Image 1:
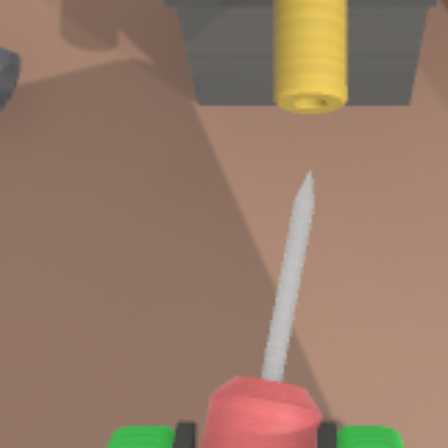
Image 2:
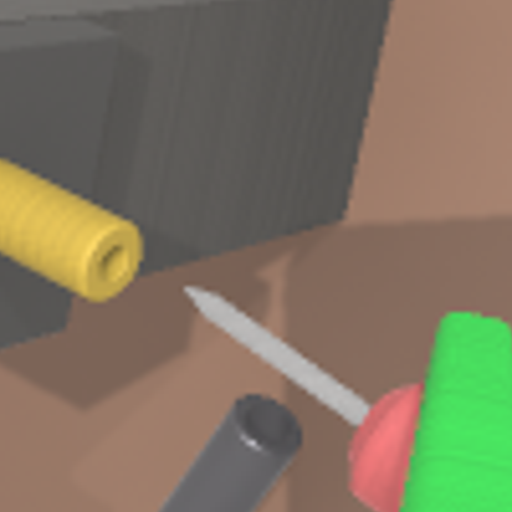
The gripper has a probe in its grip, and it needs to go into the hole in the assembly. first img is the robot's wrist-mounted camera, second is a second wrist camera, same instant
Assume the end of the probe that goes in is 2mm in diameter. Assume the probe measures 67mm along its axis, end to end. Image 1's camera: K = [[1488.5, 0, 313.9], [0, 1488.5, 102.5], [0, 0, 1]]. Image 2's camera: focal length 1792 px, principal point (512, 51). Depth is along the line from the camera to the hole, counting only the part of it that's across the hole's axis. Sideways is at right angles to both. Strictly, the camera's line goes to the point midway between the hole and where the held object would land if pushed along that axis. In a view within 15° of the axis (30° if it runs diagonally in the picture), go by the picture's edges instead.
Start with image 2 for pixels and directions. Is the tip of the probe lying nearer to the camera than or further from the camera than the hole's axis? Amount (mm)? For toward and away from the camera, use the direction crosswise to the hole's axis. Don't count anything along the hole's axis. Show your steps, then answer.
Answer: Image 2: tip at (186, 287), hole at (113, 263)
Image 1: tip at (310, 171), hole at (310, 103)
Let g be the gap along the axis, d the offset away from image 2's camera, and s the offset downward in image 2
s ≈ -1.0 mm
In image 2 it looks 6.3 mm out along the axis: 0.8 g + 0.6 d = 6.3
In image 1 it looks 0.0 mm across the axis (right is positive): -0.48 d - 0.88 s = 0.0
Solving: g = 6.5 mm, d = 1.8 mm
Answer: 1.8 mm further
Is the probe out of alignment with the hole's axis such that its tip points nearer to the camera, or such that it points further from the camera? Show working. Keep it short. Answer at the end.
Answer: Tip at (186, 287)
20 mm back along its center line: (366, 417)
If it were straight, that would be at (371, 382)
The difference has a component of 15.7 px further from the camera
At about 5.91 px/mm, that's 15.7 / 5.91 = 2.7 mm
Its back end leans asin(2.7 / 20) = 8° that way, so its tip points nearer to the camera
Answer: Nearer
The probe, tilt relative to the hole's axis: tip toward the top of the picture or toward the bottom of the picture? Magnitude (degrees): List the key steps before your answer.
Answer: Tip at (186, 287)
20 mm back along its center line: (366, 417)
If it were straight, that would be at (371, 382)
The difference has a component of 33.5 px toward the bottom of the picture
At about 12.8 px/mm, that's 33.5 / 12.8 = 2.6 mm
Its back end leans asin(2.6 / 20) = 7° that way, so its tip points toward the top of the picture
Answer: 7 degrees up
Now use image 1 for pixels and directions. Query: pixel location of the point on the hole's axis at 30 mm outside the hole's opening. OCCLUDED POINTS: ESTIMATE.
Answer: (310, 408)
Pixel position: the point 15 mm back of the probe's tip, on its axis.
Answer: (282, 320)
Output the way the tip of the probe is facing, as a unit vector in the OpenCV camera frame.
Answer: [0.18, -0.95, 0.26]
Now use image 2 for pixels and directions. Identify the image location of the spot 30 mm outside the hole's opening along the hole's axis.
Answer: (390, 407)
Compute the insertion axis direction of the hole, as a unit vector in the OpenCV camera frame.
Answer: [-0.82, -0.32, 0.48]
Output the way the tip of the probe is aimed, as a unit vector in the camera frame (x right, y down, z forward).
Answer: [-0.79, -0.47, 0.38]
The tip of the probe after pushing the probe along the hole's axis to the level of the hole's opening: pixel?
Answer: (131, 259)
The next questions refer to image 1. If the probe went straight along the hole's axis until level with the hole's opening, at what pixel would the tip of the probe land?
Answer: (310, 110)
